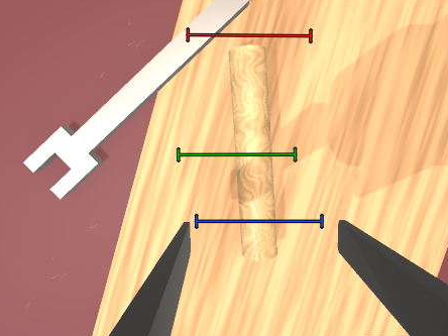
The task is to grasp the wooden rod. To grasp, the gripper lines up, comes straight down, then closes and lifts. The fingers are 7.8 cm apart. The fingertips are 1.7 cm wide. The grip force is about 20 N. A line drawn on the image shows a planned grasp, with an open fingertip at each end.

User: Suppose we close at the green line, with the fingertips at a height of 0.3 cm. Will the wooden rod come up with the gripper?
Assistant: Yes
